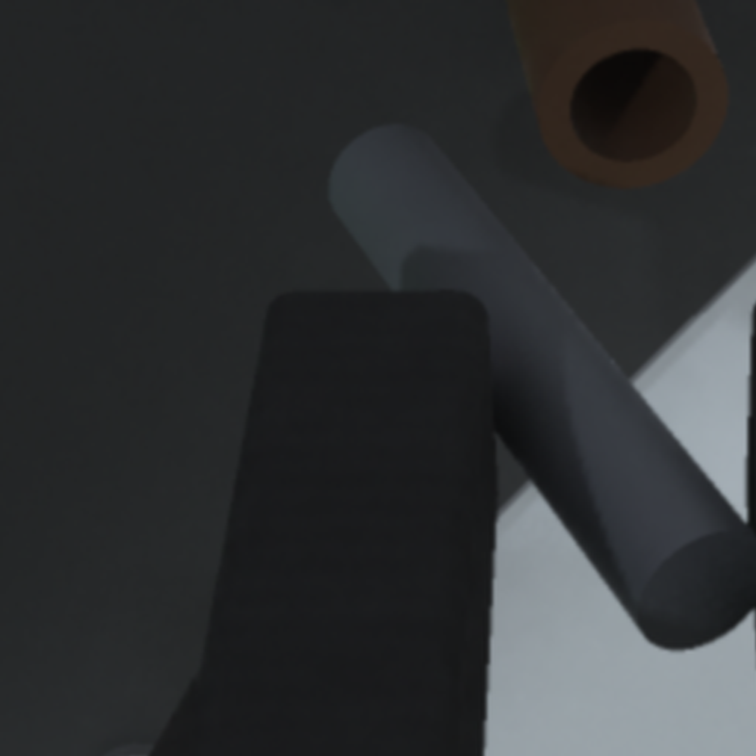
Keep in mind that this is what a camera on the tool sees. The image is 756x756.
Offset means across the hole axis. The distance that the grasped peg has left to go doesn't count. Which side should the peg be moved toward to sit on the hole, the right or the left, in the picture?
right

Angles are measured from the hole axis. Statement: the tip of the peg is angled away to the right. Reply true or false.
false

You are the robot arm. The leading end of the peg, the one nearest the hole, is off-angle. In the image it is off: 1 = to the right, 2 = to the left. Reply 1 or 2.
2

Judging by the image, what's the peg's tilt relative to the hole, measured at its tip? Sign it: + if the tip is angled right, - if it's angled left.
-16°
